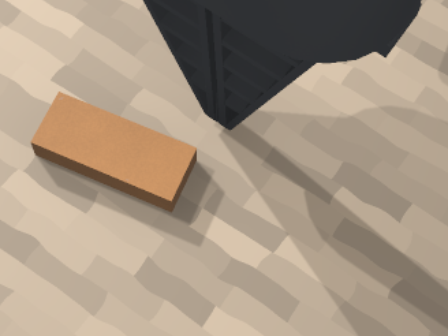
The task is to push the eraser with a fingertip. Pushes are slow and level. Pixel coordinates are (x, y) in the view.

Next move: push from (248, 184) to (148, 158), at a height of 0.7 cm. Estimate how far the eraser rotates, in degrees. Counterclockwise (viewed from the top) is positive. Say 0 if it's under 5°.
0
